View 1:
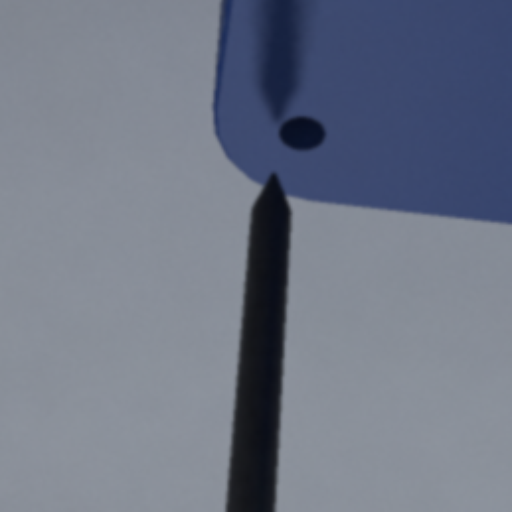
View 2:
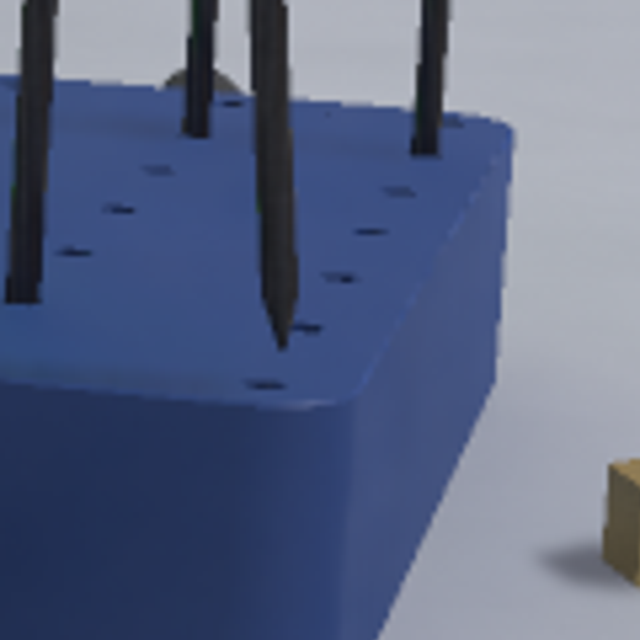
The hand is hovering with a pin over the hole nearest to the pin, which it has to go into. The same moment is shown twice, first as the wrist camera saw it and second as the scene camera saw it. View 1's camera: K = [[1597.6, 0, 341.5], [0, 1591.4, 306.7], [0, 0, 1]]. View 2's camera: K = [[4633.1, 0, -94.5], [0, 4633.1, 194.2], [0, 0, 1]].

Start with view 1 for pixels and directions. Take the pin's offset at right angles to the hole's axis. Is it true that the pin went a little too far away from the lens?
Yes
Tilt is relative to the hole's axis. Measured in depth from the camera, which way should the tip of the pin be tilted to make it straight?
Toward the camera
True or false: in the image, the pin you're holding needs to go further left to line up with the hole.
False
